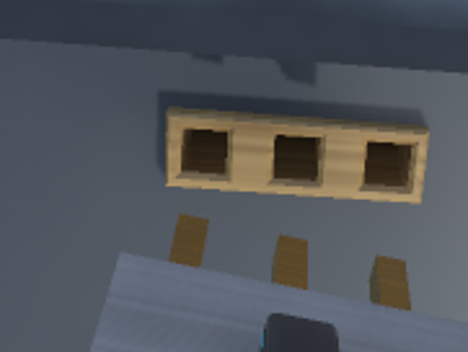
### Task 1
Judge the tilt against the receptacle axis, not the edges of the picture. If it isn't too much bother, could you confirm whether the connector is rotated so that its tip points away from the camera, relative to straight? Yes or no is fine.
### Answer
No

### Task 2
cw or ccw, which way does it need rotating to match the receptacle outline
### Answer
ccw

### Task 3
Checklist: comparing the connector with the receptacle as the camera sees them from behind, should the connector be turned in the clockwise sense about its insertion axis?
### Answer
No

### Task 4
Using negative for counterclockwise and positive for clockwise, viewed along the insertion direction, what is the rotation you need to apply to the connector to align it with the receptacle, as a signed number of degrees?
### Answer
-8.8°

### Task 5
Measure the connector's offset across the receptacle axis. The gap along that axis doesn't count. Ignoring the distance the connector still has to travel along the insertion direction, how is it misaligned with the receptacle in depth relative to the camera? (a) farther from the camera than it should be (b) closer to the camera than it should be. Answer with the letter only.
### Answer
a

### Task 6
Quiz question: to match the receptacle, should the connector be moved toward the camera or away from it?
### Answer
Toward it
